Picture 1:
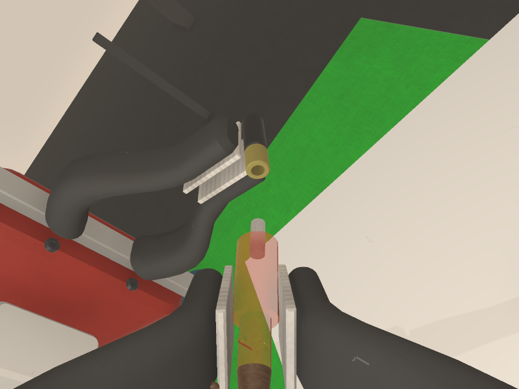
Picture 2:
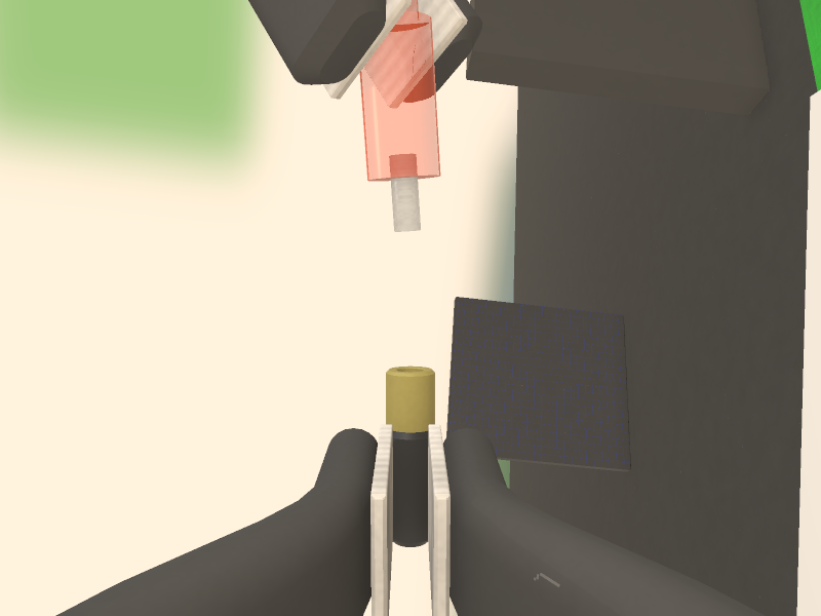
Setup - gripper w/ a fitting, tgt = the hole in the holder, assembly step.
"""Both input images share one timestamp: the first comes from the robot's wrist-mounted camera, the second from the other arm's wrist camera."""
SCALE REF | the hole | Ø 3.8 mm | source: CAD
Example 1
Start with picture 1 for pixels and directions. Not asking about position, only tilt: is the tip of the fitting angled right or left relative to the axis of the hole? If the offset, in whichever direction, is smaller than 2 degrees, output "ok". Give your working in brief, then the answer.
Tip at (258, 222)
30 mm back along its center line: (255, 334)
If it were straight, that would be at (269, 334)
The difference has a component of 13.9 px left
At about 5.04 px/mm, that's 13.9 / 5.04 = 2.8 mm
Its back end leans asin(2.8 / 30) = 5° that way, so its tip points right
Final answer: Right
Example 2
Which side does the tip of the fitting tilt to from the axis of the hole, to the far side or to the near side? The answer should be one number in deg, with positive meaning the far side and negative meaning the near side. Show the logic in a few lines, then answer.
Tip at (258, 222)
30 mm back along its center line: (255, 334)
If it were straight, that would be at (269, 334)
The difference has a component of 1.0 px to the near side
At about 2.48 px/mm, that's 1.0 / 2.48 = 0.4 mm
Its back end leans asin(0.4 / 30) = 1° that way, so its tip points to the far side
Final answer: 1
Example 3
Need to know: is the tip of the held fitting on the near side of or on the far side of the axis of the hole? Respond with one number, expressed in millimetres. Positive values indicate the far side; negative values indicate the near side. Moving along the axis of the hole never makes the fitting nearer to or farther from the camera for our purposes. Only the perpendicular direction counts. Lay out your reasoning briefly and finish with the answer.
Picture 1: tip at (258, 222), hole at (258, 170)
Picture 2: tip at (407, 231), hole at (410, 369)
Let g be the gap along the axis, d the offset away from picture 1's camera, and s the offset to the right in picture 1
s ≈ -1.4 mm
In picture 1 it looks 12.8 mm out along the axis: 0.66 g + 0.75 d + 0.01 s = 12.8
In picture 2 it looks 18.4 mm out along the axis: 0.99 g - 0.09 d + 0.13 s = 18.4
Solving: g = 18.8 mm, d = 0.5 mm
Final answer: 0.5
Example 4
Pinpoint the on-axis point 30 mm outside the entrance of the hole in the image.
(267, 256)
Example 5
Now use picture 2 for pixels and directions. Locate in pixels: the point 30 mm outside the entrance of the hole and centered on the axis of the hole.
(410, 147)
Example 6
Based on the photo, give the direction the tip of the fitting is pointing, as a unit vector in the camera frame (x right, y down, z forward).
[0.06, 0.99, 0.13]
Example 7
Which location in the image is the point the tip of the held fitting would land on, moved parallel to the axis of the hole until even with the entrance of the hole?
(407, 371)
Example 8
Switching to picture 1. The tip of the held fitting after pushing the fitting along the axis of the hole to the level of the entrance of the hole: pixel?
(253, 172)
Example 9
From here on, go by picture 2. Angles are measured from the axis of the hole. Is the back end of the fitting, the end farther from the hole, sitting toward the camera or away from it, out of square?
Toward the camera
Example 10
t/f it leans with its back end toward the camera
true
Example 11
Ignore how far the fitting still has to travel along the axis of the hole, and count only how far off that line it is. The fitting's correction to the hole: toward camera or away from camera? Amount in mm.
Away from camera, 1.5 mm.
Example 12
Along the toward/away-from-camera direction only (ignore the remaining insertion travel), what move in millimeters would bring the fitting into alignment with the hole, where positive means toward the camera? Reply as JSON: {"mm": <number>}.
{"mm": -1.5}
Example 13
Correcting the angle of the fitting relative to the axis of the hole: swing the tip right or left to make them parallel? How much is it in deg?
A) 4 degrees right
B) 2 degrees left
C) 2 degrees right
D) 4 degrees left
D
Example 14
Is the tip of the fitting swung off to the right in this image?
Yes.
